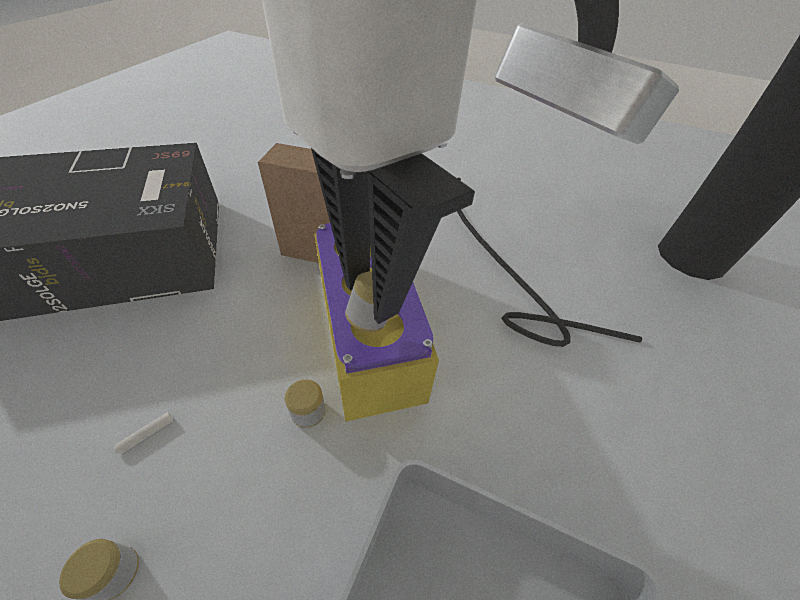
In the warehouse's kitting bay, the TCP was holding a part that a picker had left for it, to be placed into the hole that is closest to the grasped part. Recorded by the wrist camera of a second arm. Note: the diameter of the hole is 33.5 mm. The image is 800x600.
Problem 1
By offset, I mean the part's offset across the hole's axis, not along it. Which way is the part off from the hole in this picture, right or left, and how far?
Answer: Left, 7.6 mm
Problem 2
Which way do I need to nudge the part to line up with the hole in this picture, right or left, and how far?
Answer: Right, 7.6 mm
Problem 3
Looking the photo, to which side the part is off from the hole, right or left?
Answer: Left
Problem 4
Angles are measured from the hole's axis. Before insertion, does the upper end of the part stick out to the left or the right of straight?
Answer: right
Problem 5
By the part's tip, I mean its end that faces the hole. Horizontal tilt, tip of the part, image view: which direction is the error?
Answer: Left
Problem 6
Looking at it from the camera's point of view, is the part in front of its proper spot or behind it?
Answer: front
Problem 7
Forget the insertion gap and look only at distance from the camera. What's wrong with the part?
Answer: Too close to the camera.
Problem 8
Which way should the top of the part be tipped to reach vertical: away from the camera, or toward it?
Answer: toward
